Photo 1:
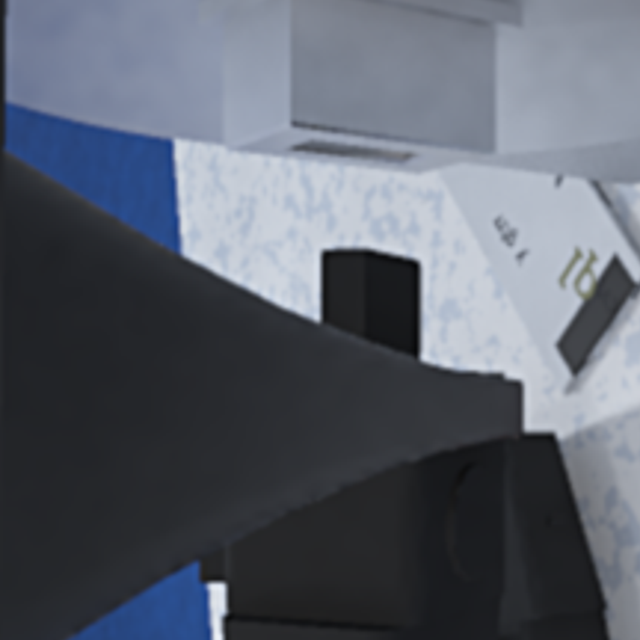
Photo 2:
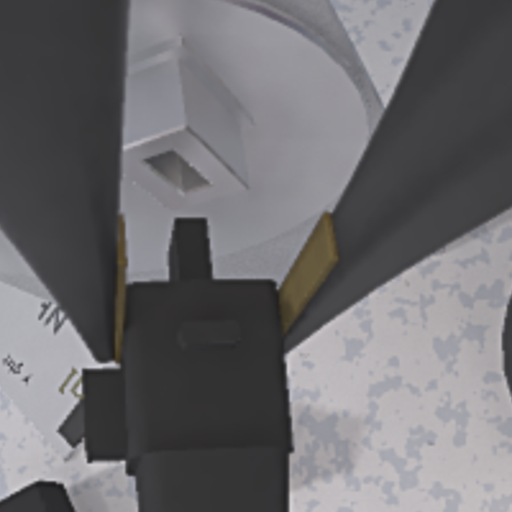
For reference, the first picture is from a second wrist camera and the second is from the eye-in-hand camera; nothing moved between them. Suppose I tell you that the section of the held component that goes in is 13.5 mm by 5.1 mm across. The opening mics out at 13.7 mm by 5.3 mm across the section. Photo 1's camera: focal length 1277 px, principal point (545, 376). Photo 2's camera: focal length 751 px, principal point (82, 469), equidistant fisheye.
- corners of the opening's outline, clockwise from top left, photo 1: (290, 149), (313, 140), (430, 156), (404, 163)
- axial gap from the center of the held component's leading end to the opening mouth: 10.5 mm
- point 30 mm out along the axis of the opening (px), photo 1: (360, 438)
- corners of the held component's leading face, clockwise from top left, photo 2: (174, 218), (205, 217), (196, 251), (168, 251)
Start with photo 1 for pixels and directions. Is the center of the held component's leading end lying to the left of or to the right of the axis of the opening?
right
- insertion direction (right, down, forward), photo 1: [0.00, -1.00, 0.02]
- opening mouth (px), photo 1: (361, 152)
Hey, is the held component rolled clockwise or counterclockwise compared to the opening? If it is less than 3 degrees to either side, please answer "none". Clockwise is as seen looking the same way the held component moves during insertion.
clockwise
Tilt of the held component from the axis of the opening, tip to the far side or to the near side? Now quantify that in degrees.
0 degrees
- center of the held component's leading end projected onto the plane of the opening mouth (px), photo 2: (180, 179)
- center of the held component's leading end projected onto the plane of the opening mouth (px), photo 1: (373, 155)
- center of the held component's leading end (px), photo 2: (186, 235)
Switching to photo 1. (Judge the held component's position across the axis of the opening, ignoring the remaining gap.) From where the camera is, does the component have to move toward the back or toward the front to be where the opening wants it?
front
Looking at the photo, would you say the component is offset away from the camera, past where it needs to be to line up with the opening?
Yes
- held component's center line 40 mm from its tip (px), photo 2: (205, 486)
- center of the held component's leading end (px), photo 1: (372, 254)
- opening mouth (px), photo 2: (178, 173)
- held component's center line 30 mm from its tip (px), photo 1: (371, 537)
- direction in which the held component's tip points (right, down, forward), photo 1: [0.00, -1.00, 0.01]
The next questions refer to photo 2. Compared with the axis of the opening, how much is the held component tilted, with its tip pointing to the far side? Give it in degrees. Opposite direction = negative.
0
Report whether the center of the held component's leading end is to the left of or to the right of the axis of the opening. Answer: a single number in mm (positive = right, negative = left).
0.2
